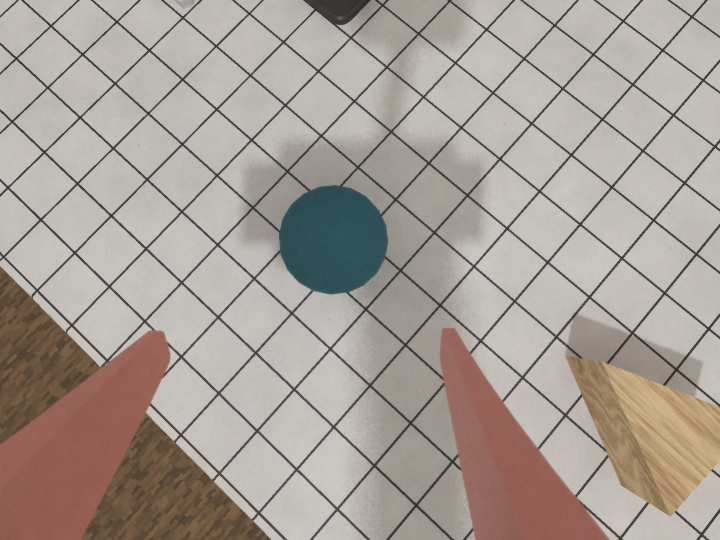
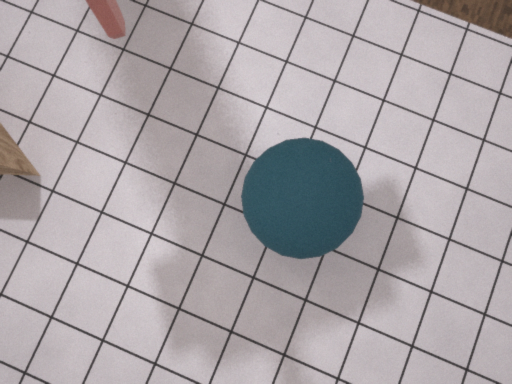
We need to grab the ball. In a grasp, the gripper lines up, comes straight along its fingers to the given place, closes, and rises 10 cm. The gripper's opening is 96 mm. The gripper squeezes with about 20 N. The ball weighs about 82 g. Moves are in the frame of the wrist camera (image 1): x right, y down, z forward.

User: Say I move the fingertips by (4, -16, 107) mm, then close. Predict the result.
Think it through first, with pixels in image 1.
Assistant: Open fingertips: (256, 286) and (413, 284)
Their height above the table: 21 mm
Way in: clear.
The fingers overlap it by 18 mm from their tips.
They meet a corner or a slope.
That's too steep for friction to hold.
Answer: It slips out as the fingers close.
